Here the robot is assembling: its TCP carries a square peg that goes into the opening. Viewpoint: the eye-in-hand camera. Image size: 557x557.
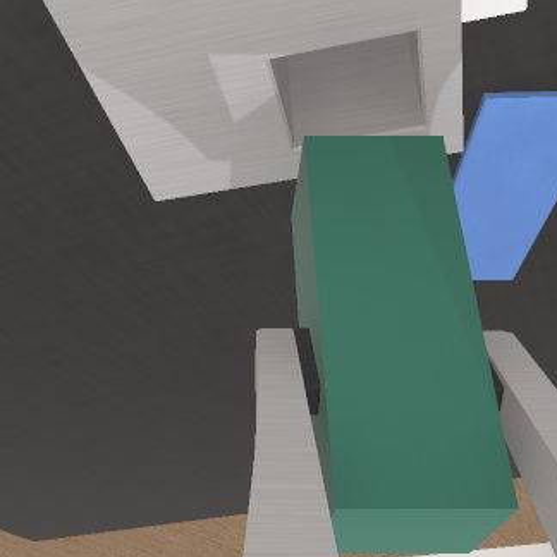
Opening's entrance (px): (350, 96)
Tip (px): (362, 178)
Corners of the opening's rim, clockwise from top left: (269, 61), (417, 33), (424, 127), (294, 149)
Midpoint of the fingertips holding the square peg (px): (381, 340)
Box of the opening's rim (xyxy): [269, 33, 424, 149]
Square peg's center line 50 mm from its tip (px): (402, 486)
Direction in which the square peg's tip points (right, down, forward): [0.00, -0.84, 0.55]
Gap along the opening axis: 1.22 cm
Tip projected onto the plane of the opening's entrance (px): (354, 120)
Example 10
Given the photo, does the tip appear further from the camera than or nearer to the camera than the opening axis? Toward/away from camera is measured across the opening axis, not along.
Further
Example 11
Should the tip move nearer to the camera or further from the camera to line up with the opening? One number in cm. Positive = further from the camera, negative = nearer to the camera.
-0.62
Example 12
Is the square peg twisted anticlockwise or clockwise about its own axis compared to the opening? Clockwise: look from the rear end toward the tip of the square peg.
Clockwise
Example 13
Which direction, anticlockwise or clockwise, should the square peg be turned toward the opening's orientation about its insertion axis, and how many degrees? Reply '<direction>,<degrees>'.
anticlockwise,15
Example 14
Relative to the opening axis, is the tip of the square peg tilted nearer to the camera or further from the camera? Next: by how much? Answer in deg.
Further, 1°
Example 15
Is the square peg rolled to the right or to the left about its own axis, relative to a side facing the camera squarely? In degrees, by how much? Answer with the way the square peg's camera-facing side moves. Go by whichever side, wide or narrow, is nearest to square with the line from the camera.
Right, 14°
